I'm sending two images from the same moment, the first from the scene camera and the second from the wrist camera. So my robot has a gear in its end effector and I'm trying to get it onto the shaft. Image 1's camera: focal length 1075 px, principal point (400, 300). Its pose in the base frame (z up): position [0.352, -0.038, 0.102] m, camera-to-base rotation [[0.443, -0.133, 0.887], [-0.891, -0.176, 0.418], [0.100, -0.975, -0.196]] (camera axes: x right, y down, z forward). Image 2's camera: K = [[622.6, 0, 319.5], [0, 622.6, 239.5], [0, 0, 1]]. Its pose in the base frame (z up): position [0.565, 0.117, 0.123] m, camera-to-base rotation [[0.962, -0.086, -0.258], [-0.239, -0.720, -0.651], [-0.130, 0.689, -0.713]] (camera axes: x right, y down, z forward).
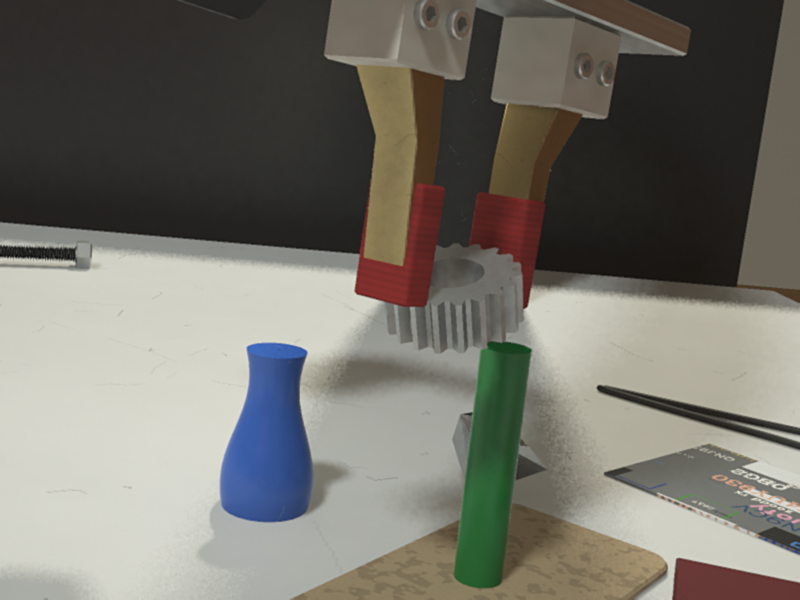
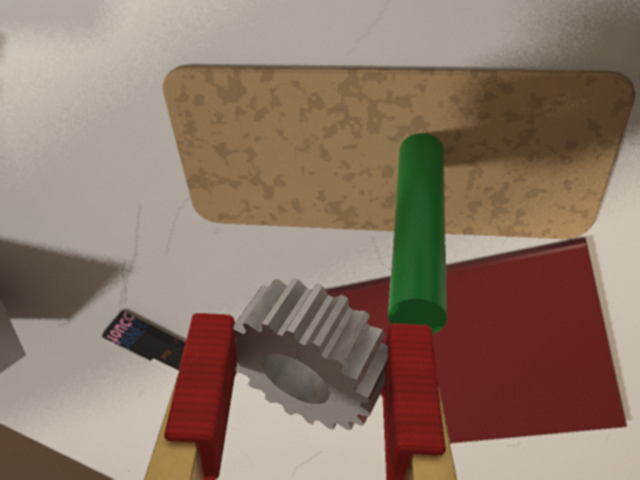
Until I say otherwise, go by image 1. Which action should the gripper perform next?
Swing the gear's tail end 8 degrees right and 17 degrees to the far side, pivoting on its leading end. Move the gear 10.7 mm right and 12.2 mm to the far side. Then slide it straight on.
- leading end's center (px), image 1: (454, 318)
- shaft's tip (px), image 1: (506, 347)
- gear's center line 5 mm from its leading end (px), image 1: (452, 295)
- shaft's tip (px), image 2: (417, 317)
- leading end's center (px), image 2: (321, 334)
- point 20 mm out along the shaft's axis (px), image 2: (415, 419)
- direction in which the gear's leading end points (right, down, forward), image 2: [0.44, -0.65, 0.61]
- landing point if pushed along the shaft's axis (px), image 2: (327, 301)
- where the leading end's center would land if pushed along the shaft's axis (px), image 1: (450, 355)
